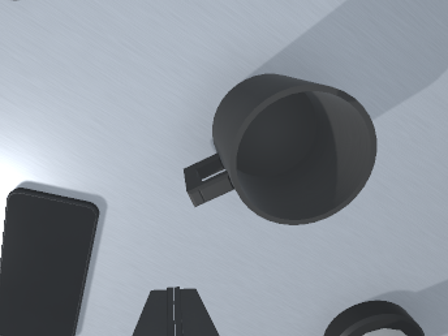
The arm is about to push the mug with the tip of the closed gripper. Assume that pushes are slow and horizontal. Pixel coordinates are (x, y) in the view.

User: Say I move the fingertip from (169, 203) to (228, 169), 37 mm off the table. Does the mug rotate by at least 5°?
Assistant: No
